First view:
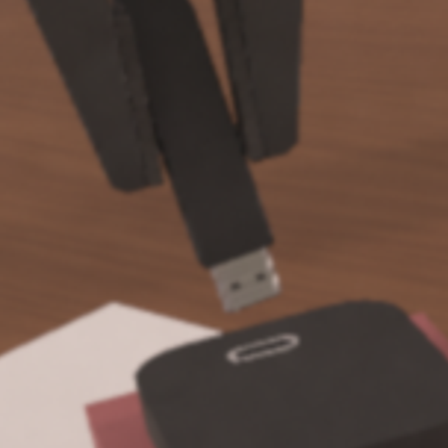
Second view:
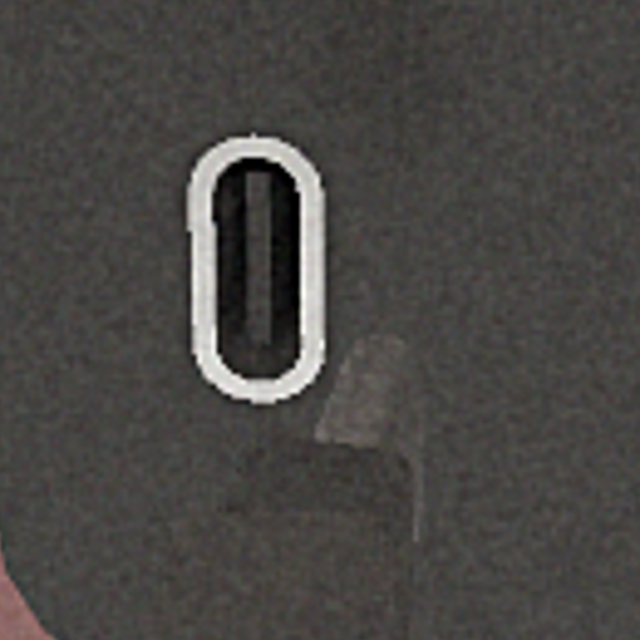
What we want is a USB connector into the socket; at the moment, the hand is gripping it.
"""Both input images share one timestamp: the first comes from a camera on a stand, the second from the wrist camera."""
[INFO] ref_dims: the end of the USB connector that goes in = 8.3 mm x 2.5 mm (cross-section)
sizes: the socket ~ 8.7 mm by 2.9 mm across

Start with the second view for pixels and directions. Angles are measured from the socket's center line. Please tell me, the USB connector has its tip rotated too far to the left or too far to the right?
Too far to the right.

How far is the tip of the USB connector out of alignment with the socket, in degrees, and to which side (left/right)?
9 degrees, right

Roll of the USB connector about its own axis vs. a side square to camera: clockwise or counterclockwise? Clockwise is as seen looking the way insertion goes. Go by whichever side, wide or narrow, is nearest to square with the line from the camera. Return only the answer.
counterclockwise

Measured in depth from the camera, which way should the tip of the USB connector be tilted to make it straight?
Away from the camera

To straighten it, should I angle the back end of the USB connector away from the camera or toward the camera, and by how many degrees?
Toward the camera, 7 degrees

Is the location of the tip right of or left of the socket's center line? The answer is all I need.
right

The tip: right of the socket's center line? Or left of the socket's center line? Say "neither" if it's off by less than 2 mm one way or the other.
right

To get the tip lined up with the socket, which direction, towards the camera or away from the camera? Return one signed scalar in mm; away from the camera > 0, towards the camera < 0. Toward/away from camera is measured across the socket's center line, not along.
-0.1

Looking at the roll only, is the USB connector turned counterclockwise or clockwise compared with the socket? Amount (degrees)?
1° clockwise

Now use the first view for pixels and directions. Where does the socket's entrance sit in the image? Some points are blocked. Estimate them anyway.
(263, 348)

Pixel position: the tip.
(254, 302)

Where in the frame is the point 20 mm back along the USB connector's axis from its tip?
(206, 165)

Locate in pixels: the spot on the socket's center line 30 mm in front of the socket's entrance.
(221, 147)

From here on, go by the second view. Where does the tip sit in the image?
(386, 433)

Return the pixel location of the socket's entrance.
(257, 270)

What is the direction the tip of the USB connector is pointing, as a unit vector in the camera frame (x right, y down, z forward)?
[0.24, -0.65, 0.72]

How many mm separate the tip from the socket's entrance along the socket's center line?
9.0 mm

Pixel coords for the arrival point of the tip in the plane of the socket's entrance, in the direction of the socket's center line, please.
(403, 293)

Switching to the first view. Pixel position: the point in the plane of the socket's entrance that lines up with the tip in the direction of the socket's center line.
(266, 361)
